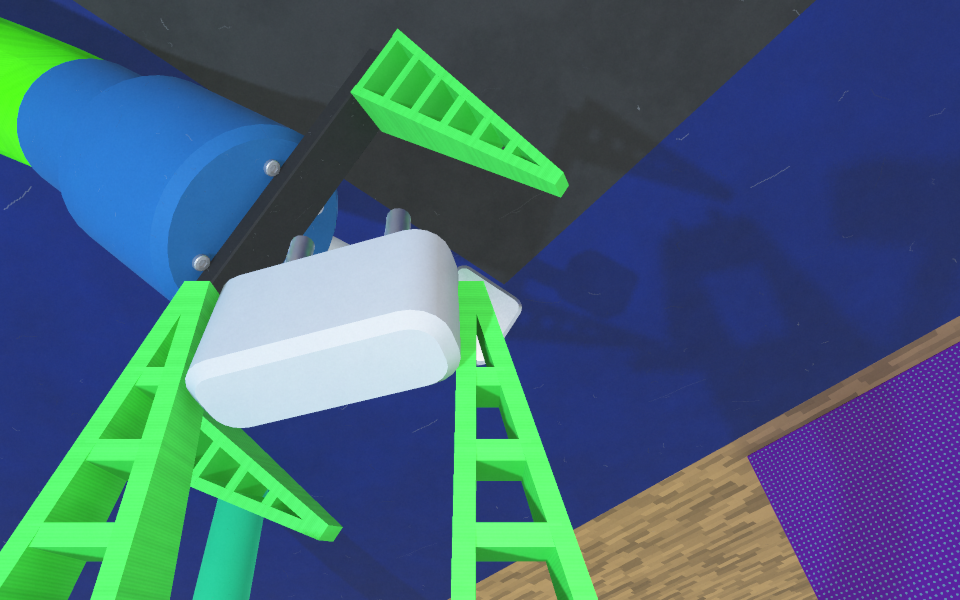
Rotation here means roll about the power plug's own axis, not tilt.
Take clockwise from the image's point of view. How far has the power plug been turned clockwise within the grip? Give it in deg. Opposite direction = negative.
-16
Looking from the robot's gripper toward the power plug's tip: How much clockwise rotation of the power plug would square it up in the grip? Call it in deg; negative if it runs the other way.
16
